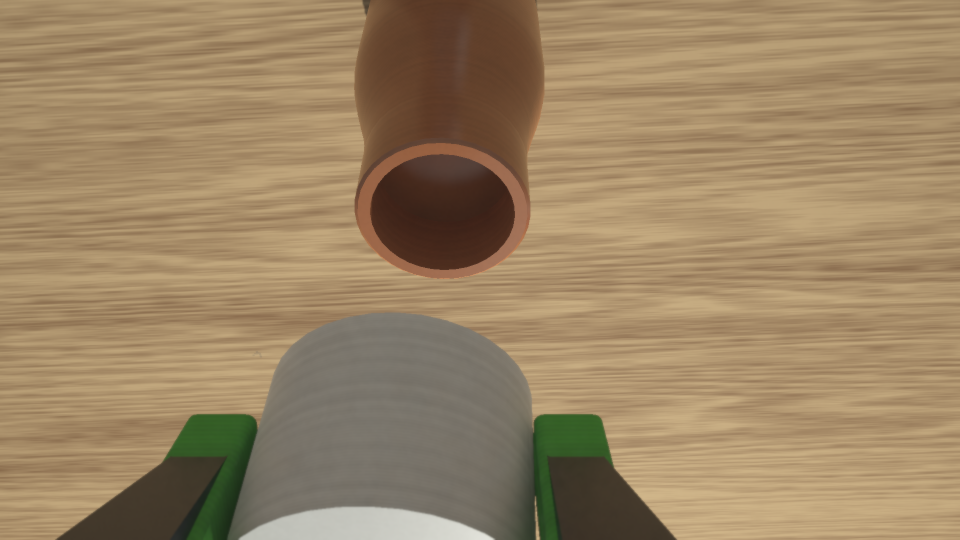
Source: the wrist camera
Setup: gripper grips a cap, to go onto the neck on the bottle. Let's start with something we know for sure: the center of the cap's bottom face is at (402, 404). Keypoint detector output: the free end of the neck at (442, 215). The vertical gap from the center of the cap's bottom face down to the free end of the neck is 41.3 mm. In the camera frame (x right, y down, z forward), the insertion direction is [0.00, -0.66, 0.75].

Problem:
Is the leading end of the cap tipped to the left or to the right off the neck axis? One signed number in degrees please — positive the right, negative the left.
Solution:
+1
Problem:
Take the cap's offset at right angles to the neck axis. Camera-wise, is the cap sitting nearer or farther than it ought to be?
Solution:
farther
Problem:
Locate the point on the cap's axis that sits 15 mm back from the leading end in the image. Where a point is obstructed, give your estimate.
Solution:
(391, 499)
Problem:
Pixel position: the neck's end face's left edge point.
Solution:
(357, 208)
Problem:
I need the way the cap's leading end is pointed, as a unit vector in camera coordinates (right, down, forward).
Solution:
[0.02, -0.66, 0.75]
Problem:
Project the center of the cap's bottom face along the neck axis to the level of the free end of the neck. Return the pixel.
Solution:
(419, 220)
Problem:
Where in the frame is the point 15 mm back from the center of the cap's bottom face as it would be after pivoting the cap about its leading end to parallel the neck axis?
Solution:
(393, 499)
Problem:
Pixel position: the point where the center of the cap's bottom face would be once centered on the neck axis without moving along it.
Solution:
(432, 399)
